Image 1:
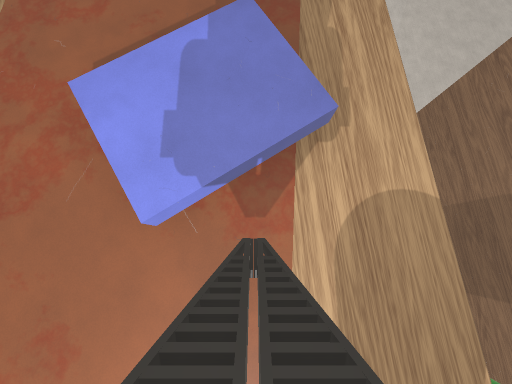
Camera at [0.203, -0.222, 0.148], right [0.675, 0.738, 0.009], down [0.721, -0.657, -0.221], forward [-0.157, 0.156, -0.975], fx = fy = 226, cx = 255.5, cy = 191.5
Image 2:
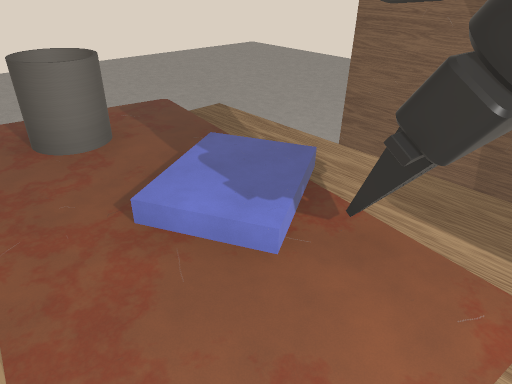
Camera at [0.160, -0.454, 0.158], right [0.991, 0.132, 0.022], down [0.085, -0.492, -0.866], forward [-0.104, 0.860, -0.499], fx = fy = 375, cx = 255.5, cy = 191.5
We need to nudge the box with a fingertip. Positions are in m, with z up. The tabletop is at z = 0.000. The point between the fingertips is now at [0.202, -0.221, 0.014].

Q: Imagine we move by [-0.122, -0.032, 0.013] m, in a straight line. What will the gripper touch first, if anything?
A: The box

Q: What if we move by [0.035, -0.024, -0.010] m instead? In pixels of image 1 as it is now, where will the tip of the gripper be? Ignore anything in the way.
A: [264, 314]

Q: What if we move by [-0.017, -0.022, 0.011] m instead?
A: [200, 246]

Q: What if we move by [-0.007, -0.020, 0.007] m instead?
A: [217, 257]
